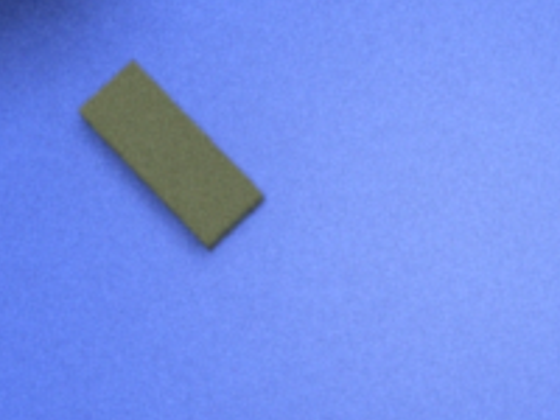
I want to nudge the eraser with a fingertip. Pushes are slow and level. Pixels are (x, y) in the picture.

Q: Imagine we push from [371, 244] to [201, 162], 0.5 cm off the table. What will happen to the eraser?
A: It slides along with almost no turn.
